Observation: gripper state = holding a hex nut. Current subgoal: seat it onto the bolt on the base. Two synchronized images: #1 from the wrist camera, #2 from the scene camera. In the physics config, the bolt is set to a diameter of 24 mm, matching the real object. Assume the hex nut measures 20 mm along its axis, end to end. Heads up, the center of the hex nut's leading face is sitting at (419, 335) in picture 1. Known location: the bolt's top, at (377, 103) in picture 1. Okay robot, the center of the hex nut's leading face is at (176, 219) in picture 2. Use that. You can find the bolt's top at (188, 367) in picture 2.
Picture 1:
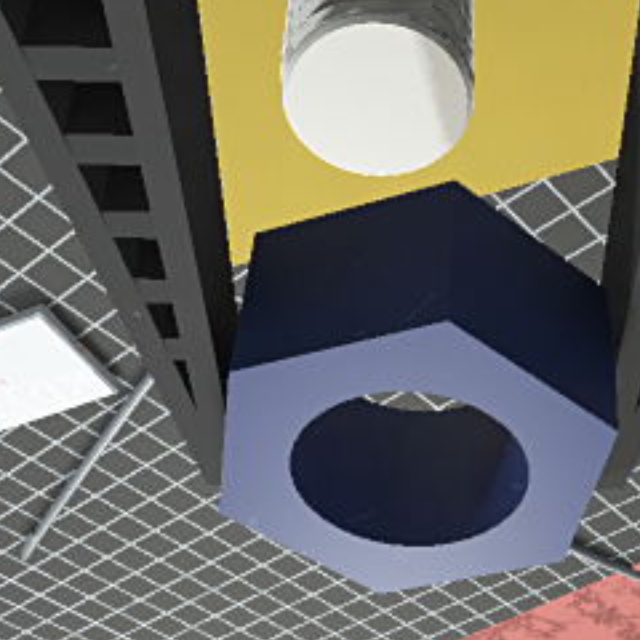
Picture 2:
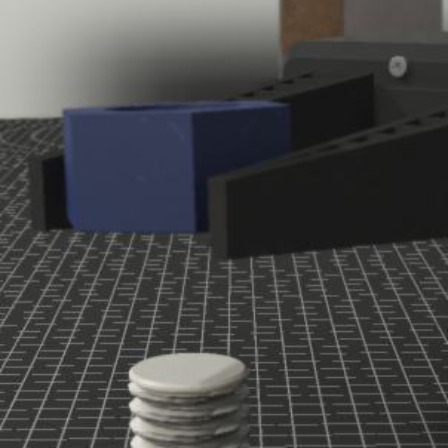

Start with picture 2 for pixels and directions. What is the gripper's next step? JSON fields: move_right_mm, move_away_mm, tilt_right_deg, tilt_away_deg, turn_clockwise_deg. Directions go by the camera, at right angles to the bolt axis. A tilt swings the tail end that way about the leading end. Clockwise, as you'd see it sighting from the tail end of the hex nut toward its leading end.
{"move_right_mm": 1.3, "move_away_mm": 9.1, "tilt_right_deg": 0, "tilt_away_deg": -3, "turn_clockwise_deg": 0}
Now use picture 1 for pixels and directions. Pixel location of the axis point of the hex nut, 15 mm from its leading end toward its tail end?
(412, 435)
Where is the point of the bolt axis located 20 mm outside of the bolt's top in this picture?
(373, 216)
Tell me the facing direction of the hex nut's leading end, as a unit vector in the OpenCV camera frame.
[0.03, -0.81, 0.59]
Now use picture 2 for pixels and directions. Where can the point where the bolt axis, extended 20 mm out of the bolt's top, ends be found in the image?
(185, 266)
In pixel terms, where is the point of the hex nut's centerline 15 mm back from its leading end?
(173, 137)
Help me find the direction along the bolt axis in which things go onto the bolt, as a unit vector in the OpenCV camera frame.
[0.03, 0.98, 0.22]
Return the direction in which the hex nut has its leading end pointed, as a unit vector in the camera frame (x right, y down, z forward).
[0.03, 0.99, 0.16]
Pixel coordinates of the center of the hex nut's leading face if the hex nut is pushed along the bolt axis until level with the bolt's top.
(181, 381)
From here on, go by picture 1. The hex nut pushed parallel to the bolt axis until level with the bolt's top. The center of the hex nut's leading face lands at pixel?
(420, 154)
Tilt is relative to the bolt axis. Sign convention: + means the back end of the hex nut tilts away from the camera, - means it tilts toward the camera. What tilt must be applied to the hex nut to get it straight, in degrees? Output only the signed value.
+2
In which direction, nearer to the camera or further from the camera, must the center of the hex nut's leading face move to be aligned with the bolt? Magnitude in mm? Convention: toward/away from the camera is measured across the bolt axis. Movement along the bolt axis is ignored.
nearer, 7 mm
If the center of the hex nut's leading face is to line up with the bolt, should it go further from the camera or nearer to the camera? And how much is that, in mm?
nearer, 7 mm
